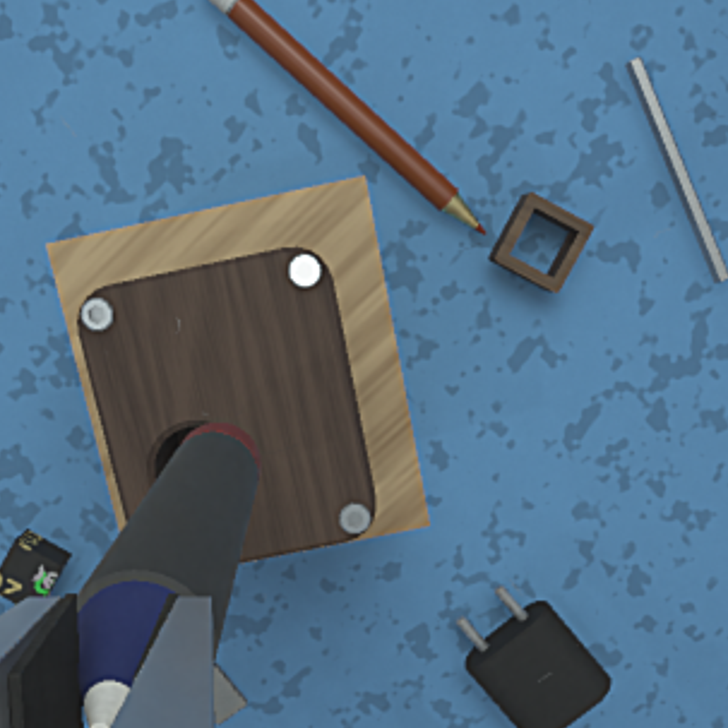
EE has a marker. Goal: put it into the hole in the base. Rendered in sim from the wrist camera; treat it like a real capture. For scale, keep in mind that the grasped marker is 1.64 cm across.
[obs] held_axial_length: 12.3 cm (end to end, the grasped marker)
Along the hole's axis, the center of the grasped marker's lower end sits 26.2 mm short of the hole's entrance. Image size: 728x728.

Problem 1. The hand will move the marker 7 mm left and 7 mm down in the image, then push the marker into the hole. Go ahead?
Yes. It's already straight, so go ahead.

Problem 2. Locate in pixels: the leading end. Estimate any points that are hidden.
(219, 463)

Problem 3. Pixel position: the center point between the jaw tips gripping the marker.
(126, 668)

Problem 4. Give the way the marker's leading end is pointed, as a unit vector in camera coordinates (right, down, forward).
[0.00, -0.24, 0.97]

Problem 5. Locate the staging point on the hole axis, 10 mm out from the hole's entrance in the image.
(192, 479)

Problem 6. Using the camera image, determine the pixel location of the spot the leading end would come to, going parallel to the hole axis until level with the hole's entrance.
(229, 440)

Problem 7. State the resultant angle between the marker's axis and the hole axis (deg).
0 degrees
